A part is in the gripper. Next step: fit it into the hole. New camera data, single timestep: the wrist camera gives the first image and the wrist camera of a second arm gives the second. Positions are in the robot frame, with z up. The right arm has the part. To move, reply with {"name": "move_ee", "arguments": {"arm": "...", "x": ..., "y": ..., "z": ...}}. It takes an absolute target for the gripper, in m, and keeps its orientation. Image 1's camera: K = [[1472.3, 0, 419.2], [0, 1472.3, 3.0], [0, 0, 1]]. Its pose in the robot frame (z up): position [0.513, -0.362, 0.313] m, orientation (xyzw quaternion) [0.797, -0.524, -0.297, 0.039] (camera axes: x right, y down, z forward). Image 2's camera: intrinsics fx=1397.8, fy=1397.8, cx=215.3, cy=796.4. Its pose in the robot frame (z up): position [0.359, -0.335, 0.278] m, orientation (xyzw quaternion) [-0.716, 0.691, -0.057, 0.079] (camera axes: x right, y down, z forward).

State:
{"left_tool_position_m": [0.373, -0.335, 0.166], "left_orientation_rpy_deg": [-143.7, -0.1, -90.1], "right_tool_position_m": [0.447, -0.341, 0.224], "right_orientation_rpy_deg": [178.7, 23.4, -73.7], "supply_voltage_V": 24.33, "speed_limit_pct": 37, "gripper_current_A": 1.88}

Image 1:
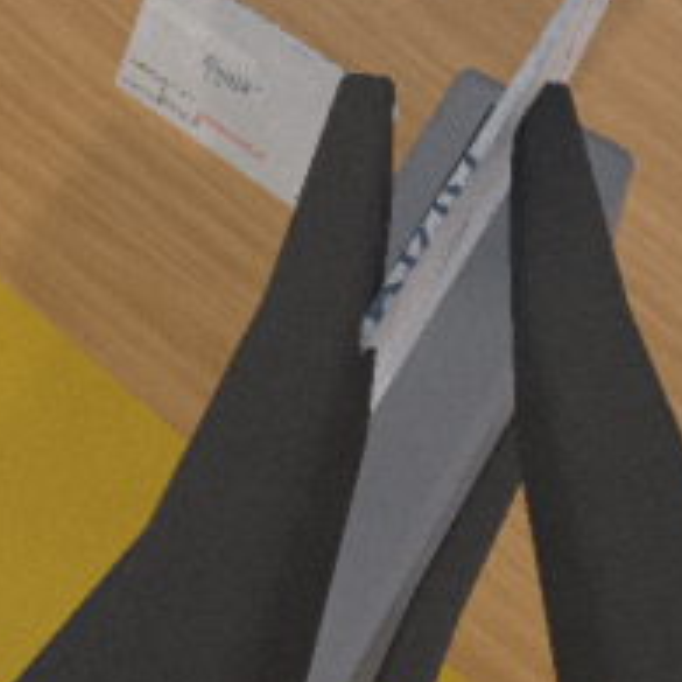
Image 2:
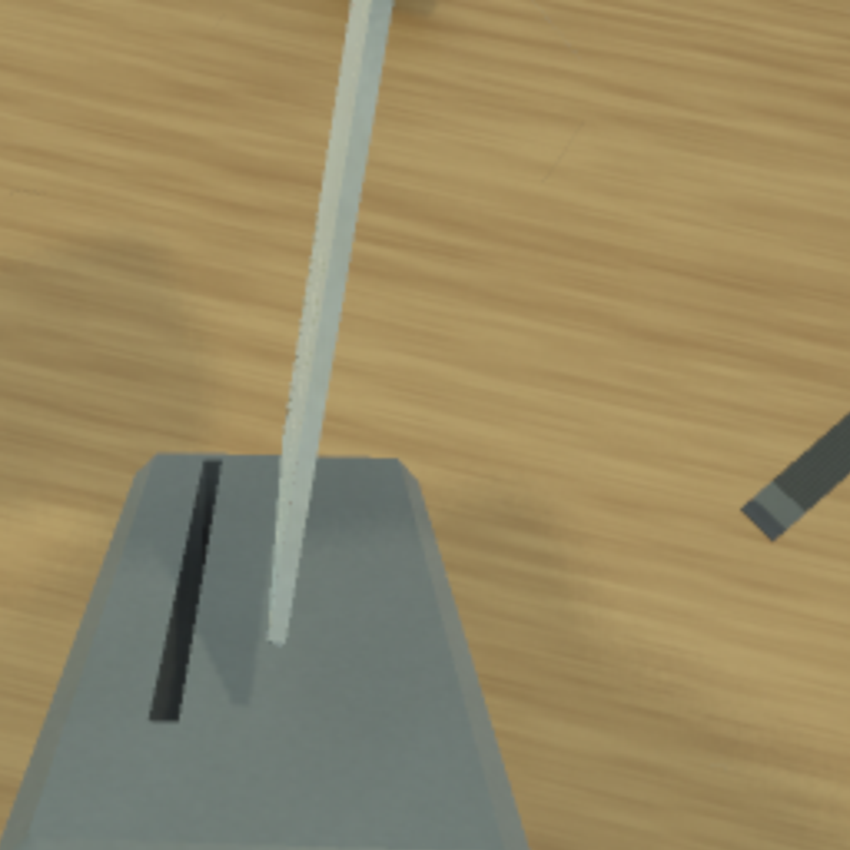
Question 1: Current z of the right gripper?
0.224 m
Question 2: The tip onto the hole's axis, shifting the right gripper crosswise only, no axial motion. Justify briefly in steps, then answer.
Now at [0.447, -0.341, 0.224]
Move by [0.001, 0.006, -0.002]
x: 0.447 + 0.001 = 0.448
y: -0.341 + 0.006 = -0.335
z: 0.224 - 0.002 = 0.222
Final answer: {"name": "move_ee", "arguments": {"arm": "right", "x": 0.448, "y": -0.335, "z": 0.222}}
